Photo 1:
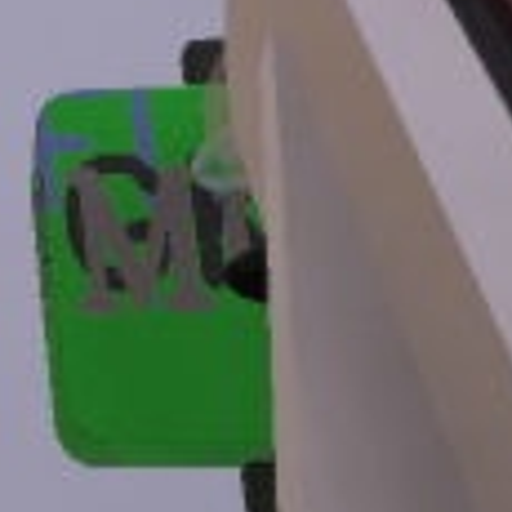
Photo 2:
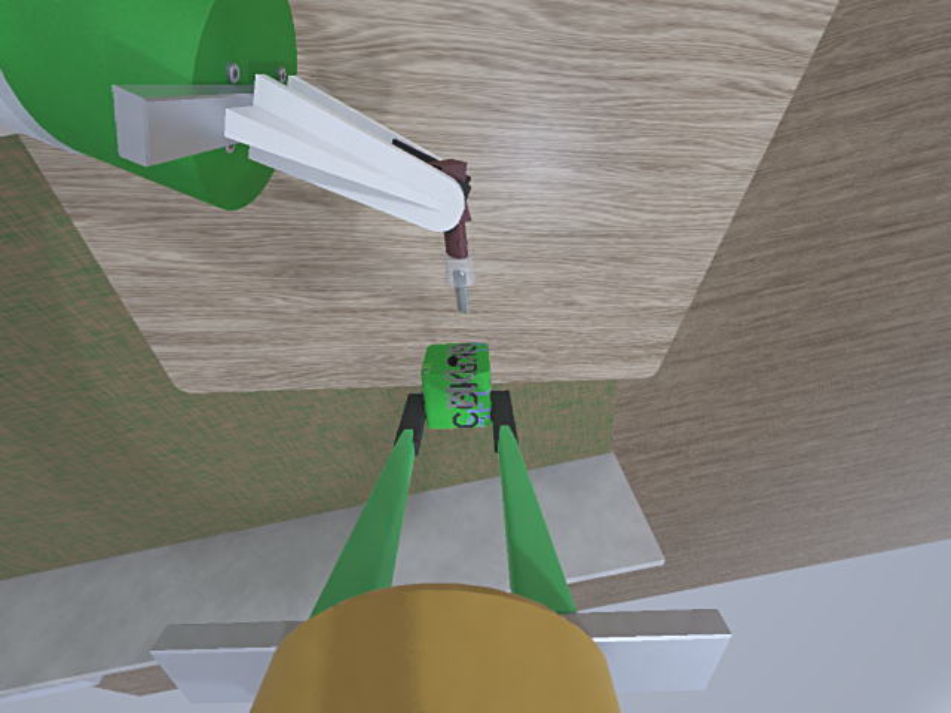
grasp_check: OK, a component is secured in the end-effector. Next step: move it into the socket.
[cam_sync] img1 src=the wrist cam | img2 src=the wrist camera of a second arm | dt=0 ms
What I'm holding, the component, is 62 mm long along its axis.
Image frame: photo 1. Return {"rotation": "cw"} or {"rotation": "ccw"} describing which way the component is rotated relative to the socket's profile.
{"rotation": "ccw"}
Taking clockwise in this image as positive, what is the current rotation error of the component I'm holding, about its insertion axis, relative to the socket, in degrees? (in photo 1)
-26°
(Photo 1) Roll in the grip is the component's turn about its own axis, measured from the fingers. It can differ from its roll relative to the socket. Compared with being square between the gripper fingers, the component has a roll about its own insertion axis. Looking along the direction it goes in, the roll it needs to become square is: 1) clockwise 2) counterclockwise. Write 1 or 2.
1
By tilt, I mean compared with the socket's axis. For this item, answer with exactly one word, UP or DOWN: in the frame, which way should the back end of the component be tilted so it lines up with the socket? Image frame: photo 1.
UP
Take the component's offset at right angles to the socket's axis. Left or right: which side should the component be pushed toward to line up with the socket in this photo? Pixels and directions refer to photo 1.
right
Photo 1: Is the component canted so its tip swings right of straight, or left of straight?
Left
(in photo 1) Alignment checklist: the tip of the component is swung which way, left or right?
left
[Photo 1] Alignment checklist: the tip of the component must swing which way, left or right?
right
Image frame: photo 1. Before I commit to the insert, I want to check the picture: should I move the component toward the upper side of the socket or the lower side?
Move it toward the lower side in the picture.
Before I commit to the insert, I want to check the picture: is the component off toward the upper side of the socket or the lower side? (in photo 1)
It's off toward the upper side in the picture.
